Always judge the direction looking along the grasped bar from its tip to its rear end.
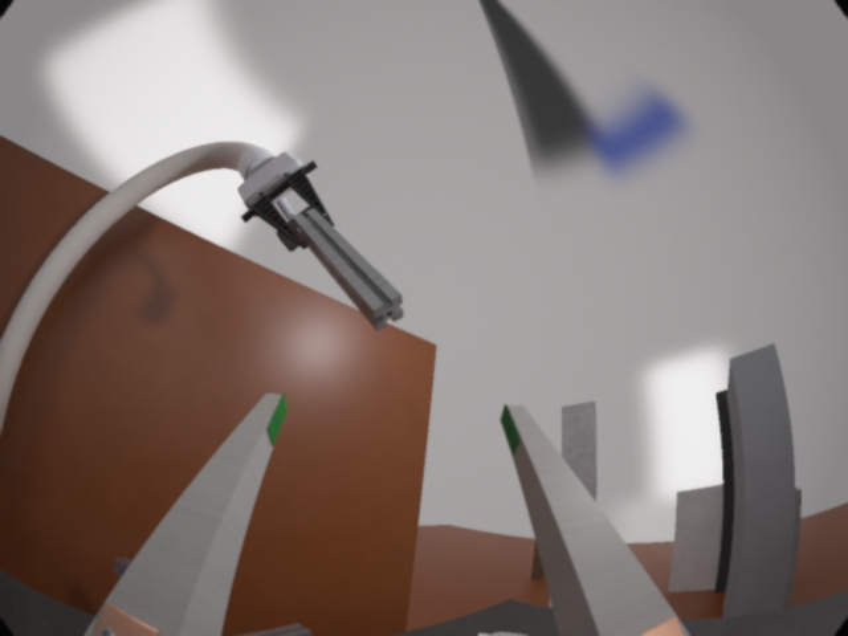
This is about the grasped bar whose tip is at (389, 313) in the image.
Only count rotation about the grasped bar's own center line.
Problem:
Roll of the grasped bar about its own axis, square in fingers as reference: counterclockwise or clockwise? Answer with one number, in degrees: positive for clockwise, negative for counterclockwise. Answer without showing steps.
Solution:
17.7

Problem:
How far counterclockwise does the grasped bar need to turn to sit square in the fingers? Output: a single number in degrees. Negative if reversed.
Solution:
17.7
